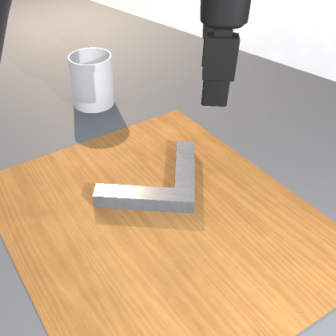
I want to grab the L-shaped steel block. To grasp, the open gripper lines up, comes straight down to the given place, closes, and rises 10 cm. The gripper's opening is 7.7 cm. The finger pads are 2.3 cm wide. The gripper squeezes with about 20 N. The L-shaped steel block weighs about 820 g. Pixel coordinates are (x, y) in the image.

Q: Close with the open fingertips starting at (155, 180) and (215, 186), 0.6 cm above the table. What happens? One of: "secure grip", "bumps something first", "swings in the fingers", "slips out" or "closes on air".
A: secure grip
